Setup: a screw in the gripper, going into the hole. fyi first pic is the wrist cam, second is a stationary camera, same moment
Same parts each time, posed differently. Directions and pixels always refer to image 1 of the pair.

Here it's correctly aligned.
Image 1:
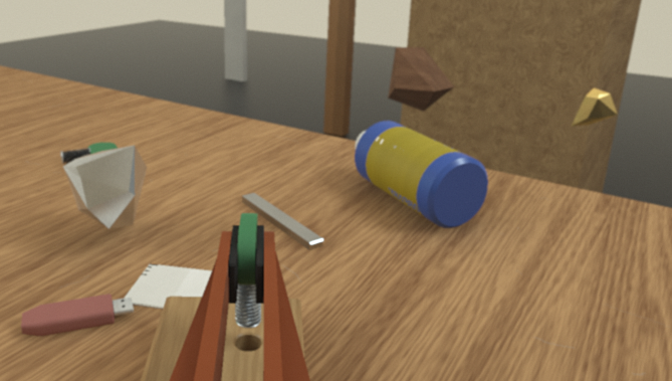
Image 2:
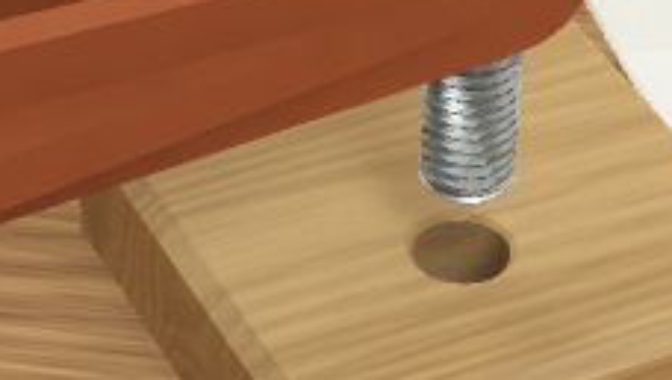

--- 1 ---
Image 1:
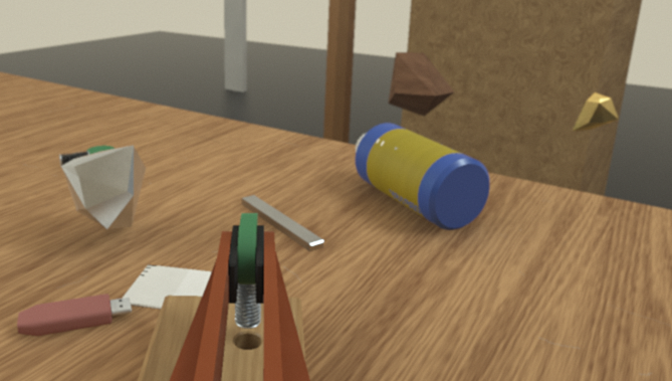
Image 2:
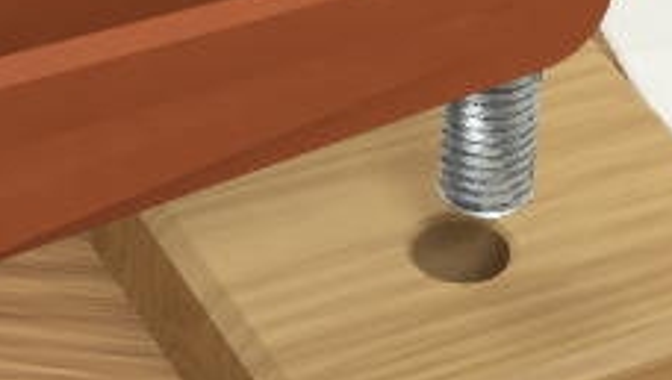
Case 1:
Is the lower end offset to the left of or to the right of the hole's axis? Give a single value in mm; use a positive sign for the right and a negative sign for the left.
0
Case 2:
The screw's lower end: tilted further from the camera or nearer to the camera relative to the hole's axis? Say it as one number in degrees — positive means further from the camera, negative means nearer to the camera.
0
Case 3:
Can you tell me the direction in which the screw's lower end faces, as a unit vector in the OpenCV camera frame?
[-0.01, 0.95, 0.30]
